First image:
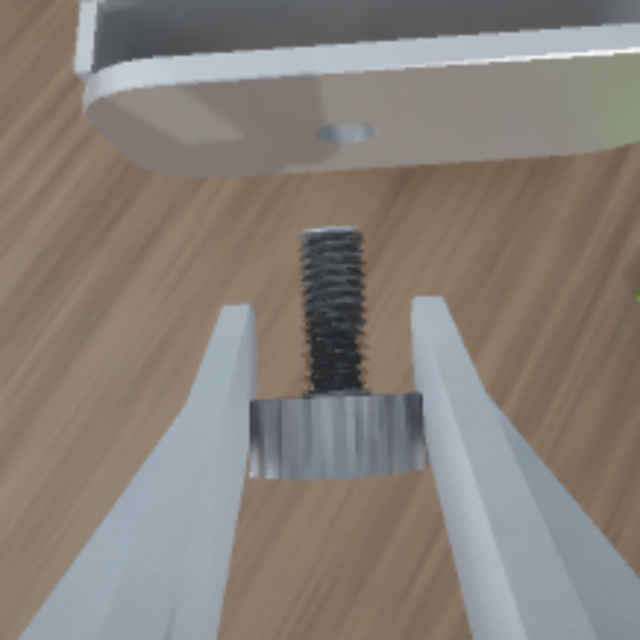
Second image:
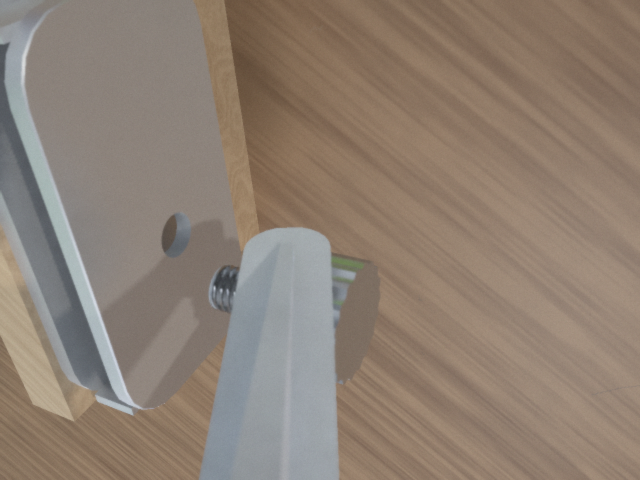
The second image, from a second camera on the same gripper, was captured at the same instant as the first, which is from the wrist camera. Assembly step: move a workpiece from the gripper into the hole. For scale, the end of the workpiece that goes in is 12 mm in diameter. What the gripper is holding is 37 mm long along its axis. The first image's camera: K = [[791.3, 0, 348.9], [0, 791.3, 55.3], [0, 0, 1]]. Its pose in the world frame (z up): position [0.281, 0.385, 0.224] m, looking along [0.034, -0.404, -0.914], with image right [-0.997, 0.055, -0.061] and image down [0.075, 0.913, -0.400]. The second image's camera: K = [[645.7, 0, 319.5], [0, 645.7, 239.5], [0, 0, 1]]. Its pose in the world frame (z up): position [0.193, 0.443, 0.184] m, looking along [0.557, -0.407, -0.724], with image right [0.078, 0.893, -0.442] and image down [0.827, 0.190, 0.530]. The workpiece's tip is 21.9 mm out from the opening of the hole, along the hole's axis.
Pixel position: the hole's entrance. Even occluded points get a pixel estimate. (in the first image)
(346, 133)
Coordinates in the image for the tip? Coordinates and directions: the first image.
(331, 232)
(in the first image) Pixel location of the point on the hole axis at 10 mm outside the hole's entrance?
(349, 181)
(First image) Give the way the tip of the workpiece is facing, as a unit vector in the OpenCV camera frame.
[-0.04, -0.92, 0.38]
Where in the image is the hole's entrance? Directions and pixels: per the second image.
(176, 235)
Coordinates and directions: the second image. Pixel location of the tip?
(220, 286)
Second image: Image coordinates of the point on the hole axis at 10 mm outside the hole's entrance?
(206, 242)
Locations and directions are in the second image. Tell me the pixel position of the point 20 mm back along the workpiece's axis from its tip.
(291, 305)
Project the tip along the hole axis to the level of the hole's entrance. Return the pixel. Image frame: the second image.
(152, 268)
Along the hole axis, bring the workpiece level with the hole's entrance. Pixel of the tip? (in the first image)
(326, 114)
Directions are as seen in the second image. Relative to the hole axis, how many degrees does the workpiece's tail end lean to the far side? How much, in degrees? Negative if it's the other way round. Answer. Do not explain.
1.3
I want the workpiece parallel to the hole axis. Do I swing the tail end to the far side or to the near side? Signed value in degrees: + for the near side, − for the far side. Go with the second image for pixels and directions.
1.3
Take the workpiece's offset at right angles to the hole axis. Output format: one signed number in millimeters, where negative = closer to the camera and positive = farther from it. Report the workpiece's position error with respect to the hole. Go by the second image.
-7
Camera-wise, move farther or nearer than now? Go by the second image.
Farther
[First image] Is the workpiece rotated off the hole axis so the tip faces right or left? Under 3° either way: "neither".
neither
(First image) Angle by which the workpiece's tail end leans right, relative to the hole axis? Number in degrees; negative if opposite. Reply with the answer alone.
-0.5
